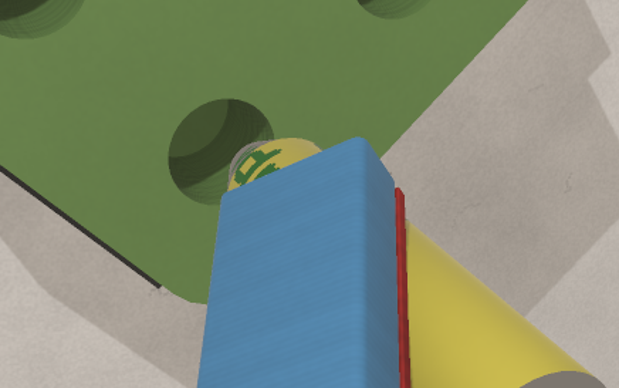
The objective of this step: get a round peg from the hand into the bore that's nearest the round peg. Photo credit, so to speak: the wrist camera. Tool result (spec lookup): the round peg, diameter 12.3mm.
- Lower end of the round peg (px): [257, 170]
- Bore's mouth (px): [222, 153]
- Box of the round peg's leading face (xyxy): [229, 141, 285, 198]
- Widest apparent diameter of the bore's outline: 113 px
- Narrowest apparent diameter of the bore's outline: 100 px
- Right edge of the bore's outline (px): [274, 143]
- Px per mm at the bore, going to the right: 8.7
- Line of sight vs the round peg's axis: 30°
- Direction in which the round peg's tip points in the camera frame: [-0.44, -0.47, 0.77]
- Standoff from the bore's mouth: 0.008 m
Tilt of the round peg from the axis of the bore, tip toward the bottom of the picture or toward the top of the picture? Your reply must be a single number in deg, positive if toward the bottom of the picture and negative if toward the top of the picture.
1
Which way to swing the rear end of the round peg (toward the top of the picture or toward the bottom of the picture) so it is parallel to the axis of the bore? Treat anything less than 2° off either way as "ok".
ok
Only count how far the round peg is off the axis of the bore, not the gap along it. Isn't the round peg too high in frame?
Yes
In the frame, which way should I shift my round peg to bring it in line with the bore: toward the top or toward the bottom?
bottom
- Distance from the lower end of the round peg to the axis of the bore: 0.001 m
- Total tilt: 1°
